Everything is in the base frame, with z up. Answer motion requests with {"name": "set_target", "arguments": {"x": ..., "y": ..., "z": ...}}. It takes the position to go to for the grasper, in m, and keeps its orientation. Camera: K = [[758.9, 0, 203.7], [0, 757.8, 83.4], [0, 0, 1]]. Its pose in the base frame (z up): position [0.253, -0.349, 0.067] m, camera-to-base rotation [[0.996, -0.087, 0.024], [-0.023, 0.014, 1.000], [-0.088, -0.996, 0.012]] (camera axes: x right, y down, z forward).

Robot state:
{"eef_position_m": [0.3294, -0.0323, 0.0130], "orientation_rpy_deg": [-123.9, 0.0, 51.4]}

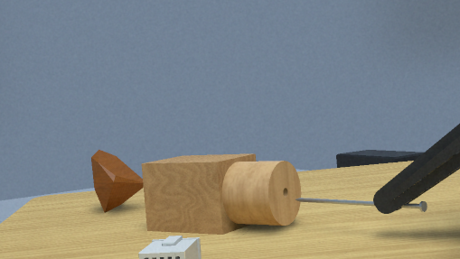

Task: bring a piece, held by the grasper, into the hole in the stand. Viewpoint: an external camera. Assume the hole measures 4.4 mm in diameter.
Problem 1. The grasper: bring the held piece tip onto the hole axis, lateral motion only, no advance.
{"name": "set_target", "arguments": {"x": 0.3274, "y": -0.0349, "z": 0.0168}}
